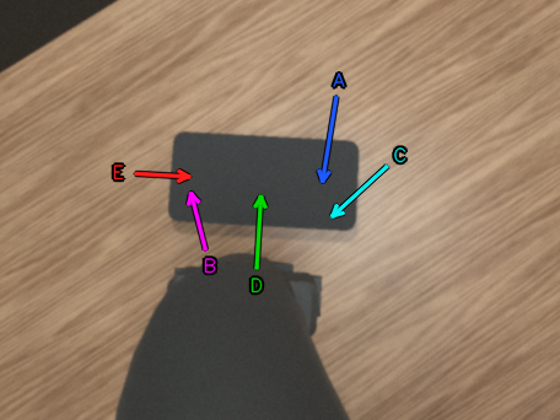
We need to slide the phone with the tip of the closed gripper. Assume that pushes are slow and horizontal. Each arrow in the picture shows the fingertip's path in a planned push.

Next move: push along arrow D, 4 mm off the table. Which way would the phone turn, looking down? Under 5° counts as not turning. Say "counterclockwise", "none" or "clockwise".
none
